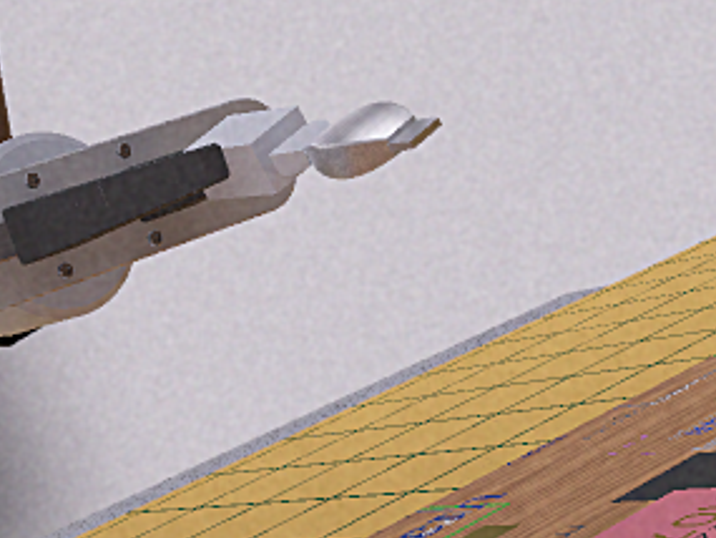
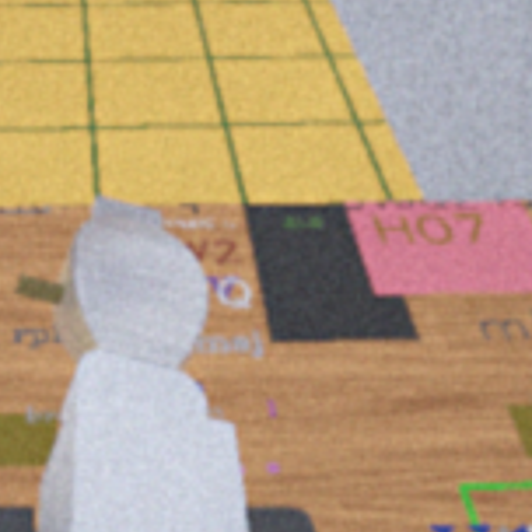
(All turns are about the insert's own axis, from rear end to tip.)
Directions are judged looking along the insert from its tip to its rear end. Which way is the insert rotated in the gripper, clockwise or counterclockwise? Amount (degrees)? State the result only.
Counterclockwise, 17°
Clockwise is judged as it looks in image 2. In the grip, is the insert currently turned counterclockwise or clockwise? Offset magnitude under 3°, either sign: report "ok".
Clockwise
